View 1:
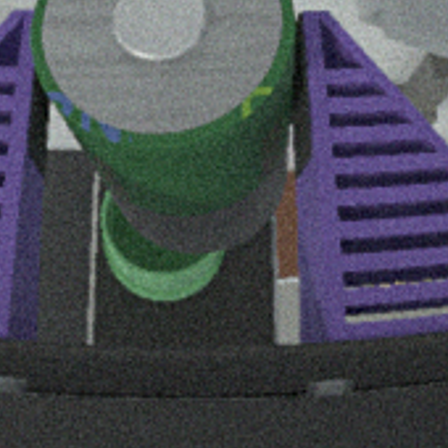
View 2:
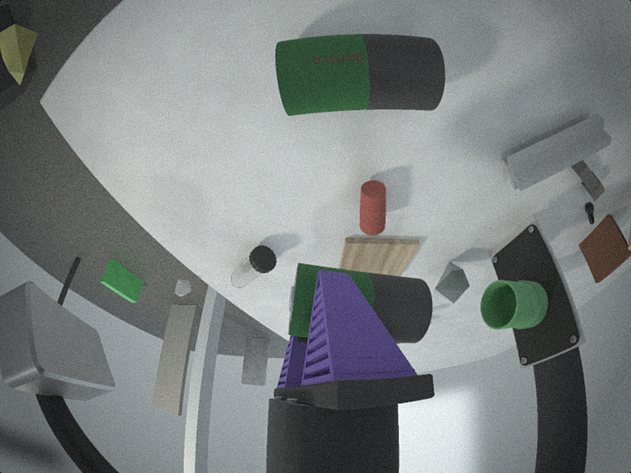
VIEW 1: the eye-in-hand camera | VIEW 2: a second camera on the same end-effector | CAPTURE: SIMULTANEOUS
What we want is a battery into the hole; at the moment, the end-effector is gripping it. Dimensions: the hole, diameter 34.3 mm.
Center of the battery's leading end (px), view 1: (199, 170)
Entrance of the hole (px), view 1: (164, 216)
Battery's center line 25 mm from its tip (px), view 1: (187, 123)
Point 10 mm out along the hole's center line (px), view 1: (164, 209)
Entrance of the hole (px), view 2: (498, 304)
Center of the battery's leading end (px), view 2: (415, 310)
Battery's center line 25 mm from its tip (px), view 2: (369, 307)
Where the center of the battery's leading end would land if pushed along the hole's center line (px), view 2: (507, 310)
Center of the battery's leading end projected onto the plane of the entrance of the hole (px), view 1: (188, 243)

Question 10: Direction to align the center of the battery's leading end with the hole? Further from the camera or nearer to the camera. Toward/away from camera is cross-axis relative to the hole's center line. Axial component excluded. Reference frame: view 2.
Further

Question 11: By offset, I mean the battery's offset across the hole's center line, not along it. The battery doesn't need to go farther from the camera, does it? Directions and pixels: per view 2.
Yes, it does.

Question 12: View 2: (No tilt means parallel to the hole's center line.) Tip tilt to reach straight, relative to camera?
7° away from the camera.

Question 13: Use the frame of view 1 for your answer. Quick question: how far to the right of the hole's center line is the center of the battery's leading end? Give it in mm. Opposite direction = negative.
7

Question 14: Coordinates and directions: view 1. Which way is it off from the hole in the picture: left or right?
Right
